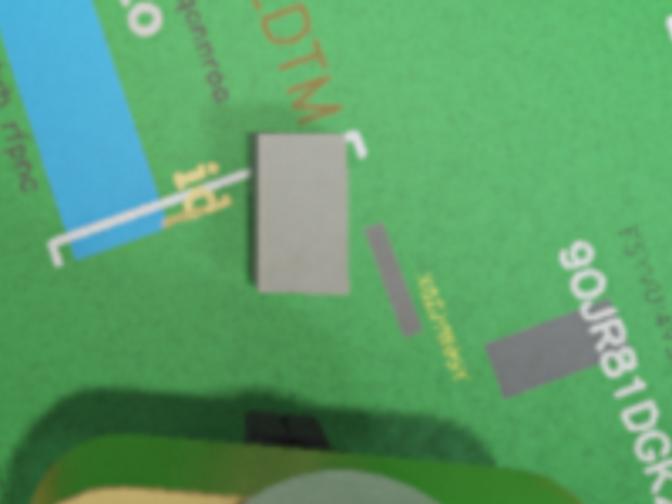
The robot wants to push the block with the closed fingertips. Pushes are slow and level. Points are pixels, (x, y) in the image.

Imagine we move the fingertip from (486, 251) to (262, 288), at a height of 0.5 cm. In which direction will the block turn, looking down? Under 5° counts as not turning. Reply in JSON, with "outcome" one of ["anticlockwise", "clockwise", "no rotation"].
{"outcome": "clockwise"}

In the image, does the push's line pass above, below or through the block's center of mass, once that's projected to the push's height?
Below it
